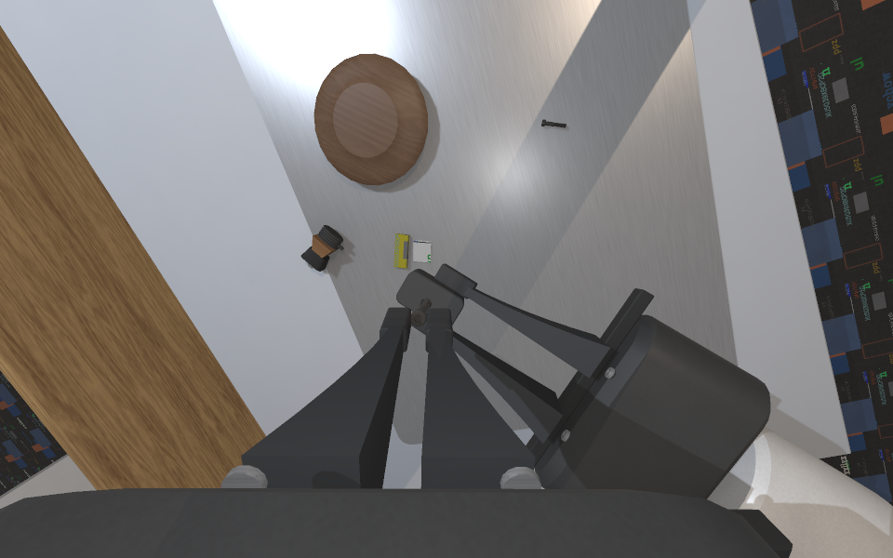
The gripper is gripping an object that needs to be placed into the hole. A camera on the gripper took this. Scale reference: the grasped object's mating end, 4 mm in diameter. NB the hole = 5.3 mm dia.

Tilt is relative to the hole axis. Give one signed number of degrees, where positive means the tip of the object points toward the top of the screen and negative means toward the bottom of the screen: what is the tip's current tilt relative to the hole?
5
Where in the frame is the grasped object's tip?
[426, 302]
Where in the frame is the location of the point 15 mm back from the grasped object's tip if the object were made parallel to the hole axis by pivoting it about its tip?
[422, 309]
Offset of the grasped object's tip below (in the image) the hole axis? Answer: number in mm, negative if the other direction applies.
-3.4
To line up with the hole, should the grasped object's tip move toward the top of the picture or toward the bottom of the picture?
down
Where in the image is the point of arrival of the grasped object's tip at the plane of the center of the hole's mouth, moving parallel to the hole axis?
[430, 296]
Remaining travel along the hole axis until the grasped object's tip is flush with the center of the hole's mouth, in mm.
Can't tell exactly from nearly end-on: roughly 4 to 21 mm. A look from the side would settle it.
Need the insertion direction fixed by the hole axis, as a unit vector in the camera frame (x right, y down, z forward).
[0.06, -0.12, 0.99]
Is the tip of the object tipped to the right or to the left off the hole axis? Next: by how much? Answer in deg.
1 degree right
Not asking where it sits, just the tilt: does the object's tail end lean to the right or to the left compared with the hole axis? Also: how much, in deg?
1 degree left
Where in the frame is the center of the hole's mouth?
[425, 303]
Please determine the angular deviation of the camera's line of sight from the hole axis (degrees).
13
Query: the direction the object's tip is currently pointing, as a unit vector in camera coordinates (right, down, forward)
[0.08, -0.20, 0.98]
